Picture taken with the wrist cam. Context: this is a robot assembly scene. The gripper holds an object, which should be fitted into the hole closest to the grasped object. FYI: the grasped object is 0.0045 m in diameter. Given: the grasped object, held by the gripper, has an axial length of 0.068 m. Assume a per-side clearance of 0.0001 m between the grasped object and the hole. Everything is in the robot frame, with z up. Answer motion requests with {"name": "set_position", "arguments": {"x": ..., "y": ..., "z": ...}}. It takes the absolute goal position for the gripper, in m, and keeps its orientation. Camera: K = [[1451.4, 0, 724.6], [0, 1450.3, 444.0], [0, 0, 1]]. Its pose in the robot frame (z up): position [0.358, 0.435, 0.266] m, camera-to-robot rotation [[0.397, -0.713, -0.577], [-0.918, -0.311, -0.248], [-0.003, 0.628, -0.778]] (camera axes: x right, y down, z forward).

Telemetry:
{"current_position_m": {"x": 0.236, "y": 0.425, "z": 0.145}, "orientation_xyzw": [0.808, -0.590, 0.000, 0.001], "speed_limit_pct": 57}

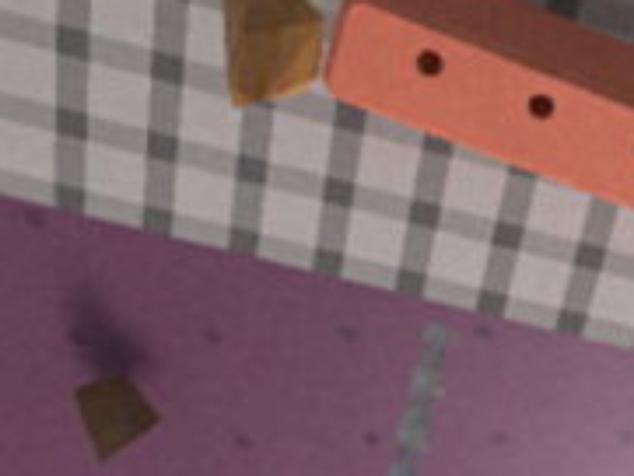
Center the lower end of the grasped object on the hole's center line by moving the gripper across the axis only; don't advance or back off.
{"name": "set_position", "arguments": {"x": 0.236, "y": 0.419, "z": 0.145}}
